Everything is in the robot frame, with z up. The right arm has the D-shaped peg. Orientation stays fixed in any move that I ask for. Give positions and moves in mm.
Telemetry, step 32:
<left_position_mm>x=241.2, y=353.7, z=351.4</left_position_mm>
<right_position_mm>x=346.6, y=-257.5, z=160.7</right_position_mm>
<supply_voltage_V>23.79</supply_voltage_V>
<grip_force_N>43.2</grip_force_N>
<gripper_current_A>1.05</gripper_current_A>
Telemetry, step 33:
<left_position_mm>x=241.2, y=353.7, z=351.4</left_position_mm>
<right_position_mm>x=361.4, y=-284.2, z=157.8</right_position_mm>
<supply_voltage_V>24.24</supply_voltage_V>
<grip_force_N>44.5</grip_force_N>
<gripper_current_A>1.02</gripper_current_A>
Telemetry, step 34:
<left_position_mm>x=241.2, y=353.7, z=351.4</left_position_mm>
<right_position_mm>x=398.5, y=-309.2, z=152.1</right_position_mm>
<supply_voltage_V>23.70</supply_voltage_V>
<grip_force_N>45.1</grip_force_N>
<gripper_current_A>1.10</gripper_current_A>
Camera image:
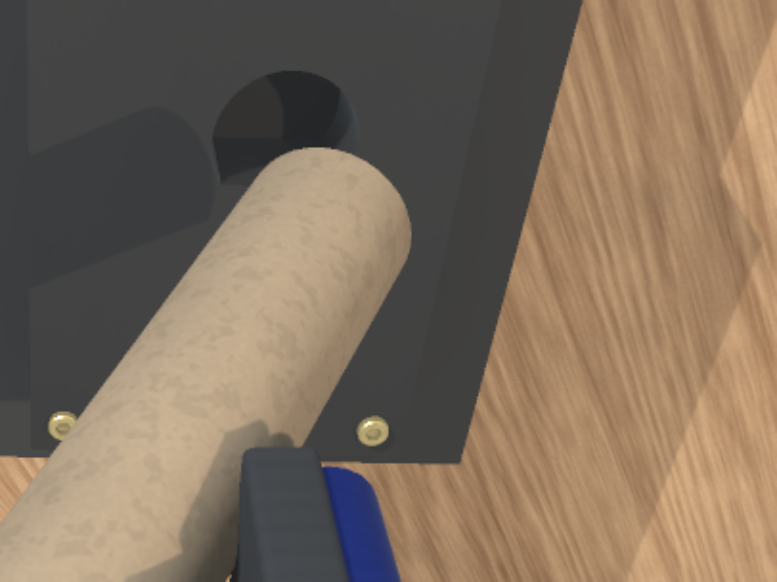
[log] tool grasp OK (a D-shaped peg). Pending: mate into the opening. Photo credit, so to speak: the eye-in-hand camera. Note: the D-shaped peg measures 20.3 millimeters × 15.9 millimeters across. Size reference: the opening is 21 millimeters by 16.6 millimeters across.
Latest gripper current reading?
1.10 A
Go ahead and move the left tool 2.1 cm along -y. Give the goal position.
x=241.2, y=332.7, z=351.4
